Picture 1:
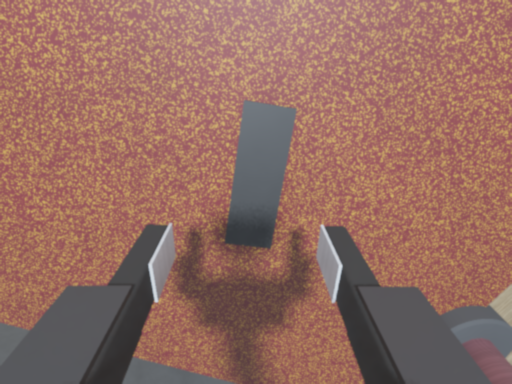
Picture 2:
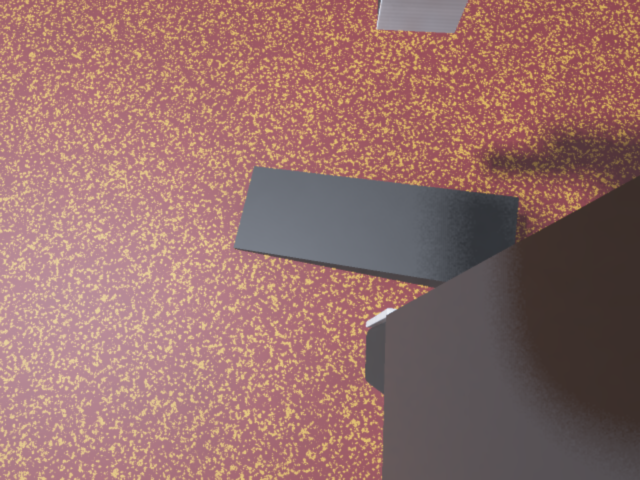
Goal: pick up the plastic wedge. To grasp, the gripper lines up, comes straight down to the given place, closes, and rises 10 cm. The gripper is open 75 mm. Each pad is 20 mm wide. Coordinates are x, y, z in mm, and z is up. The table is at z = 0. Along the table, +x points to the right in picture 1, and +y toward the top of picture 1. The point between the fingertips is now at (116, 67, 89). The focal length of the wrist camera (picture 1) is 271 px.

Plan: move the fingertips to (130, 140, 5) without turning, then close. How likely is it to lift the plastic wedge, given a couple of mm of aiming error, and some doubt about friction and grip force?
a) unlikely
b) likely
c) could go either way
a

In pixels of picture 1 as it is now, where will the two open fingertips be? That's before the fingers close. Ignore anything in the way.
(211, 79) and (320, 82)

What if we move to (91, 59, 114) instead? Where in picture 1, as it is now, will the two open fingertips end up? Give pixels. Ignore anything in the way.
(104, 287) and (273, 288)

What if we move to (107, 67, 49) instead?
(174, 203) and (290, 205)

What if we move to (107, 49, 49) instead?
(178, 227) and (289, 228)

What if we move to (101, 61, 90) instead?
(144, 250) and (287, 251)

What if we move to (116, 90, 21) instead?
(194, 157) and (299, 159)

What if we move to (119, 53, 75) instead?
(187, 245) and (314, 246)

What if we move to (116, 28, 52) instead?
(194, 255) and (301, 256)

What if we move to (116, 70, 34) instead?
(193, 190) and (300, 191)
